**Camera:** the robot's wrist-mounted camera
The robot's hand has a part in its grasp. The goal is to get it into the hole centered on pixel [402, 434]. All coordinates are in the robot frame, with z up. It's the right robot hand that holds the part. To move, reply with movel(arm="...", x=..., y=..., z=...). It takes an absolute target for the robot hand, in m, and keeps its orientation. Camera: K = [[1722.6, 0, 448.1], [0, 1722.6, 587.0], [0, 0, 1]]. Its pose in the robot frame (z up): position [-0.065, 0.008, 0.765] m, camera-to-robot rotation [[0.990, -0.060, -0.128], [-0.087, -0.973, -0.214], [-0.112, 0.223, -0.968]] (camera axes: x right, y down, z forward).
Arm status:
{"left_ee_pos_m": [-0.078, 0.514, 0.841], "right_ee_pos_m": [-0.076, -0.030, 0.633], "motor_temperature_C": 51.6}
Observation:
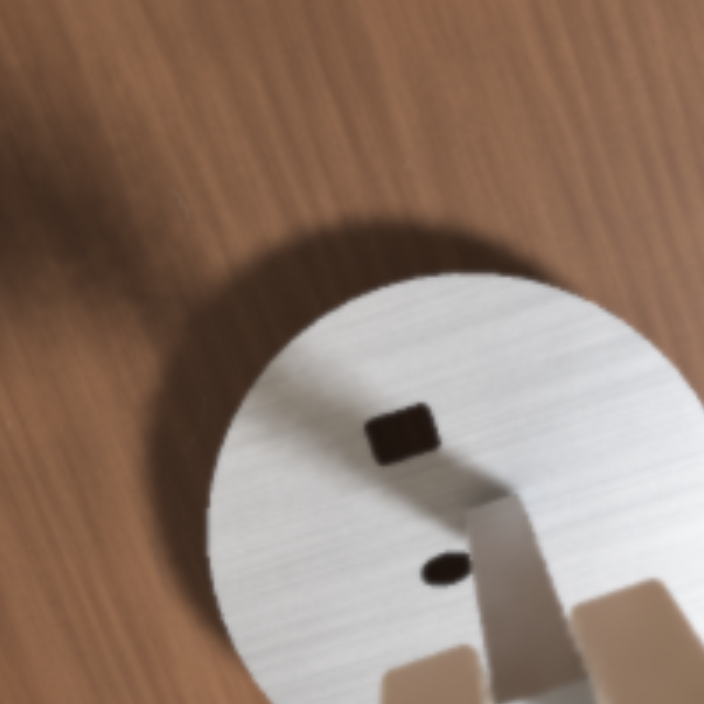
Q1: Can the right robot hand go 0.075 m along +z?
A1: movel(arm="right", x=-0.076, y=-0.030, z=0.708)
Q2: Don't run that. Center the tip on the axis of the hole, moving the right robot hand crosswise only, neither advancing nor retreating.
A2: movel(arm="right", x=-0.087, y=-0.019, z=0.633)
